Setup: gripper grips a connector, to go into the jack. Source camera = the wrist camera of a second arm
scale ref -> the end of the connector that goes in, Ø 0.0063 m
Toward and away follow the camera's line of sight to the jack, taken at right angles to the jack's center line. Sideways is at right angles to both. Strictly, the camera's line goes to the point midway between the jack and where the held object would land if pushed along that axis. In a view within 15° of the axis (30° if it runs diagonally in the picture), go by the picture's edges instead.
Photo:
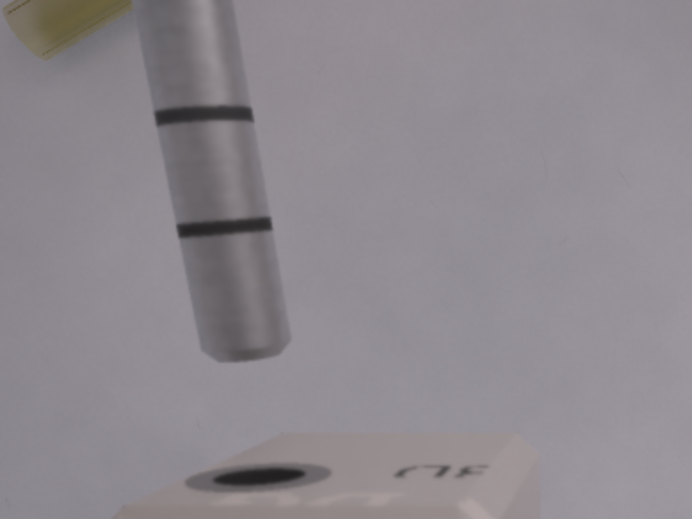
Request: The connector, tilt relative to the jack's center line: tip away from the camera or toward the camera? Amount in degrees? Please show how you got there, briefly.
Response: If it were straight, the connector would be seen about 85° from end-on
It's seen about 83° from end-on
Its tail end leans 85 - 83 = 2° toward the camera, so its tip points away from the camera
Answer: Away, 2 degrees
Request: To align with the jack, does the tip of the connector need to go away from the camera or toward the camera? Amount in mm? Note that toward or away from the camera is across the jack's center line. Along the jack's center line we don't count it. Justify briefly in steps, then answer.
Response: Tip at [249, 357], jack at [260, 477]
Gap along the axis ≈ 9.4 mm
Pushed straight in, it lands at [259, 480]
Its miss has a component of 3.2 px toward the camera
Scale that way ≈ 2.54 px/mm
Offset = 3.2 / 2.54 = 1.3 mm
Answer: Away, 1.3 mm
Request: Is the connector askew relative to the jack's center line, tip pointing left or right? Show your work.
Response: Tip at [249, 357]
20 mm back along its center line: [196, 72]
If it were straight, that would be at [226, 74]
The difference has a component of 30.2 px left
At about 15.57 px/mm, that's 30.2 / 15.57 = 1.9 mm
Its tail end leans asin(1.9 / 20) = 5° that way, so its tip points right
Answer: Right
